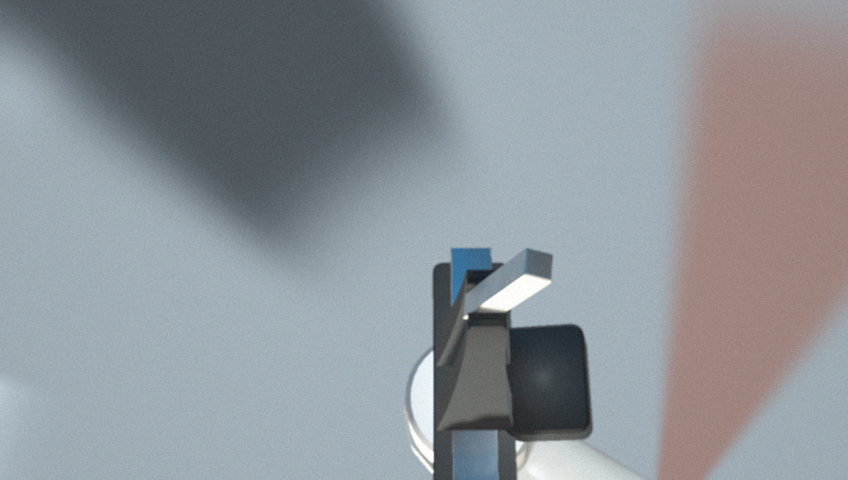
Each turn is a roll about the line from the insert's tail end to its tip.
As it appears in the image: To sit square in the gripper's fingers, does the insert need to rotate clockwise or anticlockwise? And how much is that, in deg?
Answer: 7 deg anticlockwise

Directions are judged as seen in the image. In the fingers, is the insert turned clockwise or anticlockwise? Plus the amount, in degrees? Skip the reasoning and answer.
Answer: 7 deg clockwise

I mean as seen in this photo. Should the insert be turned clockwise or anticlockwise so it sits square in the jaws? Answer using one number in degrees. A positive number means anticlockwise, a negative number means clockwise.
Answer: 7
